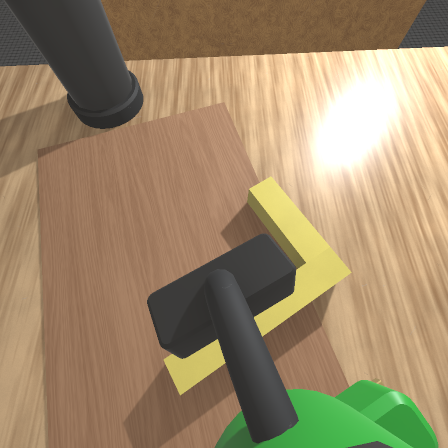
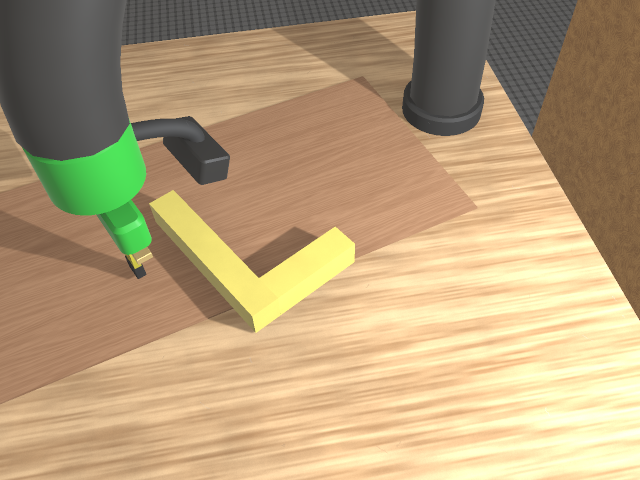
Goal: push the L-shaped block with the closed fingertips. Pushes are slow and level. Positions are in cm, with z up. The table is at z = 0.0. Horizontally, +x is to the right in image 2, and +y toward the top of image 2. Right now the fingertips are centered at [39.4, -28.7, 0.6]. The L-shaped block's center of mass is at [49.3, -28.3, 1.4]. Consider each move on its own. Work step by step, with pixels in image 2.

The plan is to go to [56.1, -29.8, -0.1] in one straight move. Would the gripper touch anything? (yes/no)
Path of the gripper's tip: [138, 270] to [320, 283]
Height above the table: 0.6 cm to -0.1 cm
After 5.5 cm, a finger hits the L-shaped block at [194, 256].
Answer: yes

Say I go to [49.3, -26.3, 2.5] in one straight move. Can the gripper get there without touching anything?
Path of the gripper's tip: [138, 270] to [245, 235]
Height above the table: 0.6 cm to 2.5 cm
After 4.5 cm, a finger hits the L-shaped block at [184, 247].
Answer: No.
